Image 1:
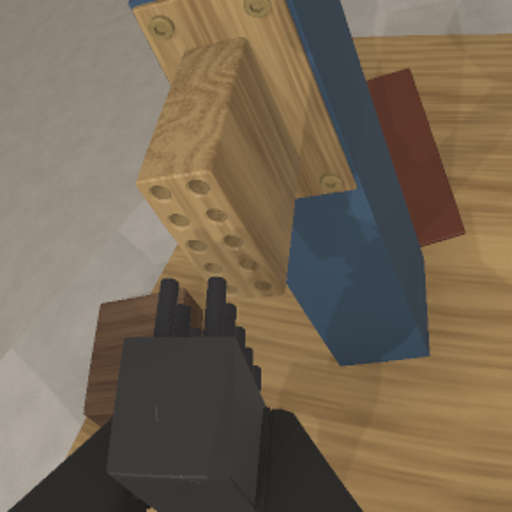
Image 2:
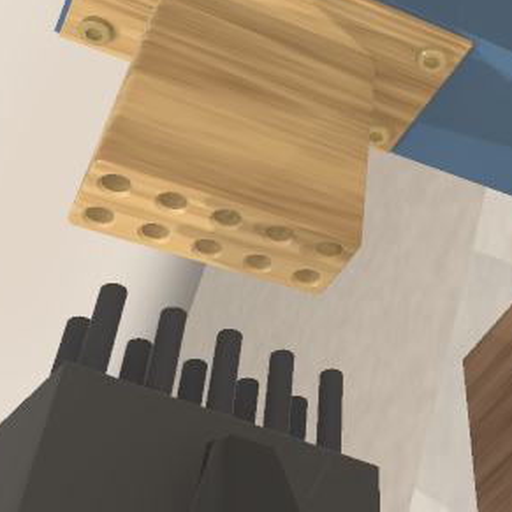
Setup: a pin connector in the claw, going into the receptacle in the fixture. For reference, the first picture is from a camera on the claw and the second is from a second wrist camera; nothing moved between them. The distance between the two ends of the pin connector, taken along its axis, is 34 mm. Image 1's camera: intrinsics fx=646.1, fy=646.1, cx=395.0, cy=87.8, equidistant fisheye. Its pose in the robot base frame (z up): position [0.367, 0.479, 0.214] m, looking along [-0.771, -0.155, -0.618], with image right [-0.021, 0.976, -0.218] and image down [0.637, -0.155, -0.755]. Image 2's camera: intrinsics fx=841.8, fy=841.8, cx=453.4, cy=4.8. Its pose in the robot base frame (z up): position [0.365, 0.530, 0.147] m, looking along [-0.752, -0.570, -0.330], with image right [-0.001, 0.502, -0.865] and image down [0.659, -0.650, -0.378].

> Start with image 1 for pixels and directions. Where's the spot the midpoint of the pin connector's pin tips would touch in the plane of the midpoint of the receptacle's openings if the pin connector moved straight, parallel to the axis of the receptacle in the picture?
(229, 251)
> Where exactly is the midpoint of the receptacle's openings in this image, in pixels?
(214, 245)
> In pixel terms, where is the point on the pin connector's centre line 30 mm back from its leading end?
(207, 489)
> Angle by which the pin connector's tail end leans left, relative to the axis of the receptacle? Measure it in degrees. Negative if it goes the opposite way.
-4.5
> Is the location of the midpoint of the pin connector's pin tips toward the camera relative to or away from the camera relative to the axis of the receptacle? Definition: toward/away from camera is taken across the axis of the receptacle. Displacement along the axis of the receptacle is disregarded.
Away
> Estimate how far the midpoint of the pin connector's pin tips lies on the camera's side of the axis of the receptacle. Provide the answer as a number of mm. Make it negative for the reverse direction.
-0.9
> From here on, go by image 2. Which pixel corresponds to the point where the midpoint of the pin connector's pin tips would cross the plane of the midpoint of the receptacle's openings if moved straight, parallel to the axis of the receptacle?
(237, 231)
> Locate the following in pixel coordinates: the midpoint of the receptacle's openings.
(217, 234)
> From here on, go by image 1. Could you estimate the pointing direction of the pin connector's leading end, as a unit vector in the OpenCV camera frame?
[-0.10, -0.63, 0.77]
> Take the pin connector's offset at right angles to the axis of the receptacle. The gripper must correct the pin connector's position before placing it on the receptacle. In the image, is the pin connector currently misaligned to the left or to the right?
To the right
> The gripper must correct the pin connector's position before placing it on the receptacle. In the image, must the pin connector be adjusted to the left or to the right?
To the left
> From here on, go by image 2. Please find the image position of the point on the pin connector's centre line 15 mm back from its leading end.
(192, 471)
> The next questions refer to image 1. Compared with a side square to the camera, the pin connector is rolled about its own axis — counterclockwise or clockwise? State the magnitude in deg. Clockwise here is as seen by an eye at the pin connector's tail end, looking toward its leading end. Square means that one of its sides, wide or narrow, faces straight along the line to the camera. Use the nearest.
Counterclockwise, 15.1°
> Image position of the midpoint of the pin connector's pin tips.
(215, 330)
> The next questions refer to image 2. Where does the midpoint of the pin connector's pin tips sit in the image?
(212, 350)
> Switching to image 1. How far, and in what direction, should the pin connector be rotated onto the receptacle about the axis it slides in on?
12.1 degrees counterclockwise
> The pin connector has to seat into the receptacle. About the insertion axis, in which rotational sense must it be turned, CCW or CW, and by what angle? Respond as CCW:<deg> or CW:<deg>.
CCW:12.1
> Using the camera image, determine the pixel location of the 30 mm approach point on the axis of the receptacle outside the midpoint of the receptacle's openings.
(189, 382)
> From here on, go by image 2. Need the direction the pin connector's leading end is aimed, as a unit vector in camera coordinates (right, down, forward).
[-0.08, -0.59, 0.81]
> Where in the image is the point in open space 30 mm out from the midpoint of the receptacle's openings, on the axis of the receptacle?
(167, 448)
